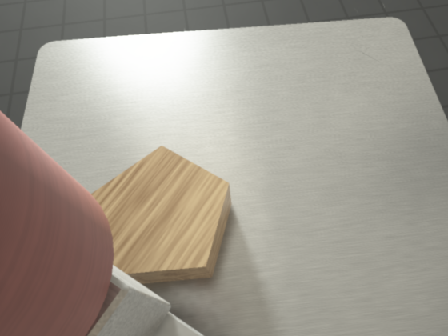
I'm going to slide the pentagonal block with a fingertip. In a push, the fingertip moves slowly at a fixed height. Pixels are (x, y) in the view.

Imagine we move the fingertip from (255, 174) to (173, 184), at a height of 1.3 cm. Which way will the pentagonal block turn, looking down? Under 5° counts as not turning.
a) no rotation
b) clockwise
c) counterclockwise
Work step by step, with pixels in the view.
In the view, it goes mostly left.
The center of mass is at (166, 219).
The push's line passes above the center of mass.
Pushing left, above the center of mass, turns it counterclockwise.
Answer: c
